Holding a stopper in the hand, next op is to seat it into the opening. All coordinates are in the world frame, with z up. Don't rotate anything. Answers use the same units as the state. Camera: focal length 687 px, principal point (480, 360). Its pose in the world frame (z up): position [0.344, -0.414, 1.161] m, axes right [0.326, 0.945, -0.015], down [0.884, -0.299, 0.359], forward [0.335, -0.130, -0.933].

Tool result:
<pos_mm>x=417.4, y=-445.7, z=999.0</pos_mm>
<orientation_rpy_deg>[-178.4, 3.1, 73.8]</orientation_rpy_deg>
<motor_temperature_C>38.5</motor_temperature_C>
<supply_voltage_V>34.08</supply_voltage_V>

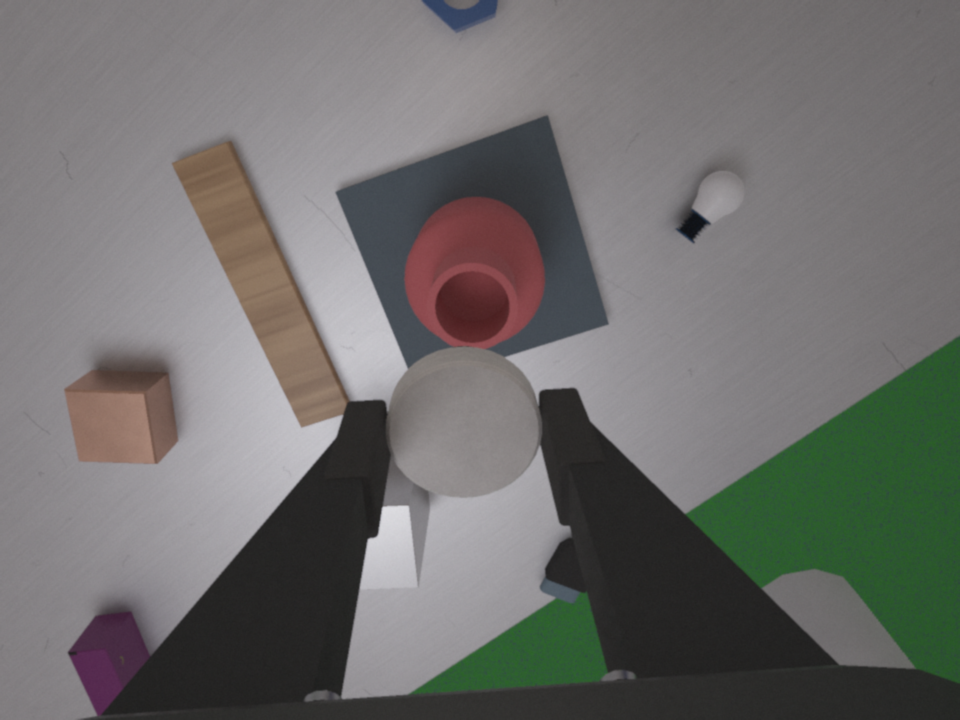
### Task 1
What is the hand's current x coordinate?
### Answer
417.4
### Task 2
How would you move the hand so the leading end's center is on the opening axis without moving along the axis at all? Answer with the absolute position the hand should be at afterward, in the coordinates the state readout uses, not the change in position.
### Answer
x=415.5, y=-444.0, z=999.0
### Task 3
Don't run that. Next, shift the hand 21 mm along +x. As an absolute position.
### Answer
x=438.4, y=-445.7, z=999.0
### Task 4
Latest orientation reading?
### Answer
[-178.4, 3.1, 73.8]
